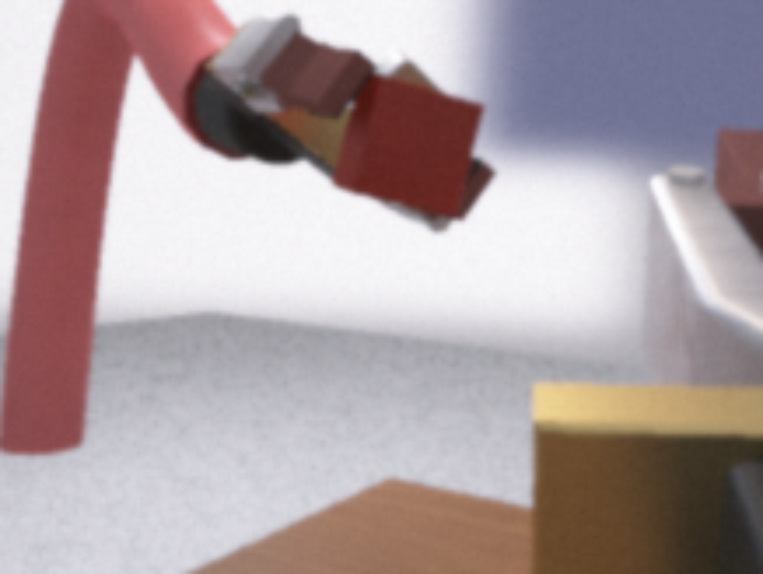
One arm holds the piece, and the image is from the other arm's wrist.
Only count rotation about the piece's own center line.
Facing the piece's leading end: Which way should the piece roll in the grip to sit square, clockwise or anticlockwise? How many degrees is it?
24° clockwise
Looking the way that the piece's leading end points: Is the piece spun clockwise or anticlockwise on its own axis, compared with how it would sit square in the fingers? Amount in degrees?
24° clockwise
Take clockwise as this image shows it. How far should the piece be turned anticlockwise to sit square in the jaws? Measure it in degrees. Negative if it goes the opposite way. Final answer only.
-24
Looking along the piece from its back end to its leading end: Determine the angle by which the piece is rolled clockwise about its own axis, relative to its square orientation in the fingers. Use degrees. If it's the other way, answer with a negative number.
24
